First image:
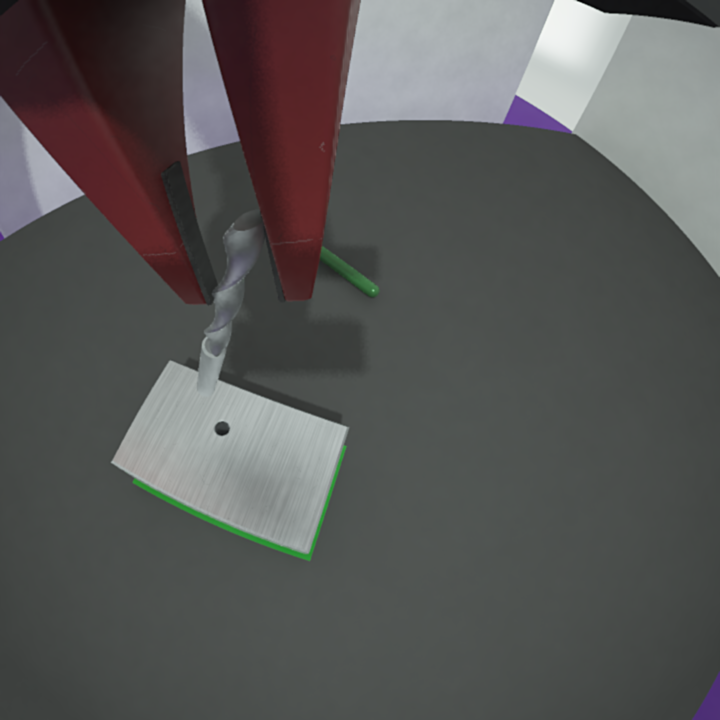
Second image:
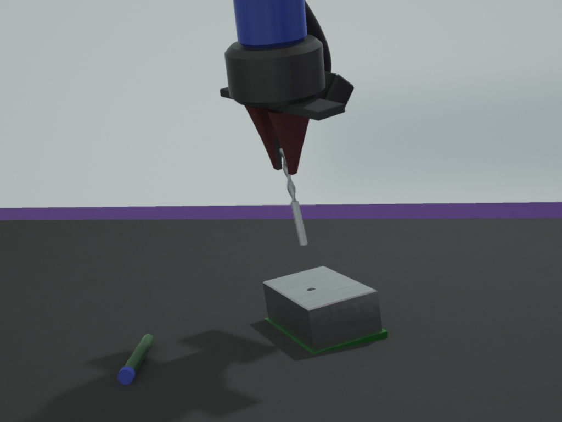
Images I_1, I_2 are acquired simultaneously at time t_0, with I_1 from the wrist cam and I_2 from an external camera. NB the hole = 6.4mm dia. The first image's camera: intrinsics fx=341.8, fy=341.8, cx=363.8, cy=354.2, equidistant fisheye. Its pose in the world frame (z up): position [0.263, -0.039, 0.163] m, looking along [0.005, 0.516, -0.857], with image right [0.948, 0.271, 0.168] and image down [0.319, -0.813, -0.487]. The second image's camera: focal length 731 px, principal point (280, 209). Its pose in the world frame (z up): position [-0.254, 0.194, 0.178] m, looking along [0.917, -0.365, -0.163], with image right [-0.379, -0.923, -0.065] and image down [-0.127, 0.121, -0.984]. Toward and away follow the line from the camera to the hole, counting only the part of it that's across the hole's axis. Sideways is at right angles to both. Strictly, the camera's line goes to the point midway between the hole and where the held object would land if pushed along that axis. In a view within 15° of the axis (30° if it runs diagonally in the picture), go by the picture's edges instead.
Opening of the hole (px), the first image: (221, 428)
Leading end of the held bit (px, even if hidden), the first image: (205, 388)
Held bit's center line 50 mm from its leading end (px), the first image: (224, 307)
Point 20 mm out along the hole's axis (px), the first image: (212, 406)
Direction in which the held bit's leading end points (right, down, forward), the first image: [-0.47, 0.38, 0.79]
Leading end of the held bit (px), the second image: (304, 245)
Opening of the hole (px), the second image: (311, 289)
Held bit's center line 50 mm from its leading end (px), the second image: (289, 178)
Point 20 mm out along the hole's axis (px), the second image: (307, 262)
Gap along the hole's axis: 33.0 mm
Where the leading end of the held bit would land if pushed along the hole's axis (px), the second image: (310, 289)
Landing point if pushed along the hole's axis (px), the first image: (223, 427)
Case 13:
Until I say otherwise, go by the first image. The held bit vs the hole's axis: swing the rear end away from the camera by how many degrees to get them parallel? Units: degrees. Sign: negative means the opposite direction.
16
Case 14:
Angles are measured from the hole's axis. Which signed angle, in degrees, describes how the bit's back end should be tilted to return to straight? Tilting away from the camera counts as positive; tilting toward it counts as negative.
+16°
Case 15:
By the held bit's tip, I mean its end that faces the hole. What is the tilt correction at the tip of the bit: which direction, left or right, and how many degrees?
Right, 10°
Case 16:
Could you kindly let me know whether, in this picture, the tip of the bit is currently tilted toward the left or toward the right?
The tip is tilted toward the left.
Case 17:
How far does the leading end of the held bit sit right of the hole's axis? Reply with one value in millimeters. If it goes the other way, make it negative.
0.6
